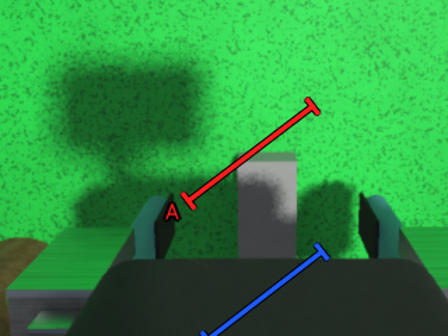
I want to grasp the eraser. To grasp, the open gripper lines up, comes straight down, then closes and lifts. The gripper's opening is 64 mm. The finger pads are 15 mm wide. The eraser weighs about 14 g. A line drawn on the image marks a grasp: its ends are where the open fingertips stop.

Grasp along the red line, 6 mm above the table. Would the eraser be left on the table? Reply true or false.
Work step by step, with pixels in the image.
Open fingertips: (188, 200) and (312, 106)
Way in: clear.
The fingers overlap it by 7 mm from their tips.
They meet a corner or a slope.
That's too steep for friction to hold.
Answer: true
